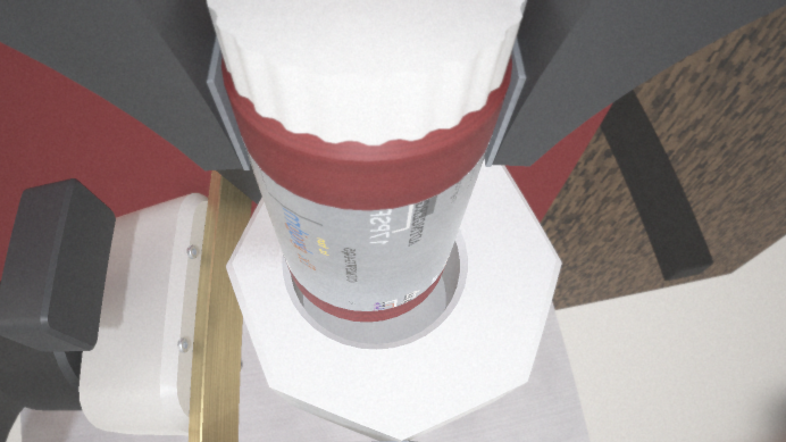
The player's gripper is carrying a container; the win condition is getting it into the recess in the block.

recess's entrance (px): [375, 257]
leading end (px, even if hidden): [366, 247]
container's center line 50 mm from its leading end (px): [366, 134]
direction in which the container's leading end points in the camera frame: [-0.01, 0.31, 0.95]
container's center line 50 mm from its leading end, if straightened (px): [364, 134]
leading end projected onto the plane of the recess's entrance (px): [366, 259]
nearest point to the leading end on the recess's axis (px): [375, 245]
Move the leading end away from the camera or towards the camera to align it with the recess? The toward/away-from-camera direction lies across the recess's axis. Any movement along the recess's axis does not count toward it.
away
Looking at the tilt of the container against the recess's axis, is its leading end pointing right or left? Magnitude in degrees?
left, 1°
